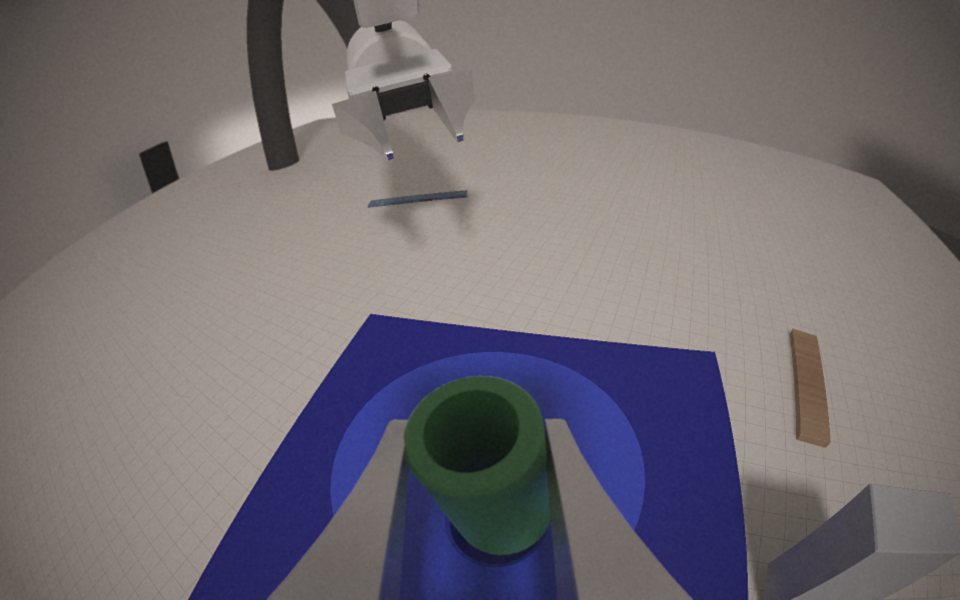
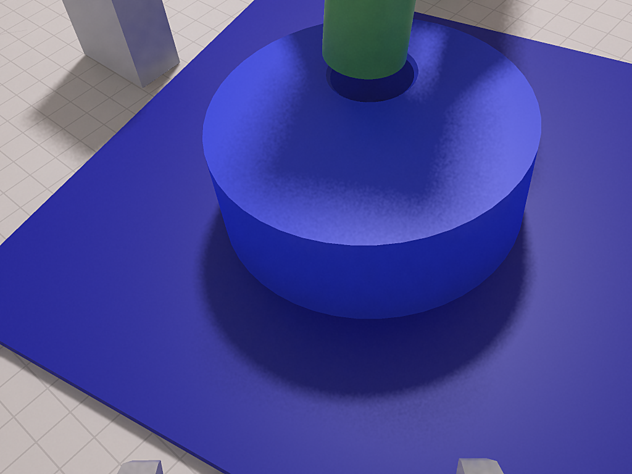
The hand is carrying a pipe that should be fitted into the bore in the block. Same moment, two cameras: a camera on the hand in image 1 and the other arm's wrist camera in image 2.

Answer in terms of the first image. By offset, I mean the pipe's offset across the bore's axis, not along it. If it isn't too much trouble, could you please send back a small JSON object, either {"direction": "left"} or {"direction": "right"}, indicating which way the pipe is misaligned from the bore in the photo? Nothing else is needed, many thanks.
{"direction": "right"}
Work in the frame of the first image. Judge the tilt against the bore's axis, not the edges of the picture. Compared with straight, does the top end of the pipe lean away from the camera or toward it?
toward
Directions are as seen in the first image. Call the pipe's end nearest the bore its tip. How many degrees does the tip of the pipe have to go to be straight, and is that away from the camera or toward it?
3°, toward the camera
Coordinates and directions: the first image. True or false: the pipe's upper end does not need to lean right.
false
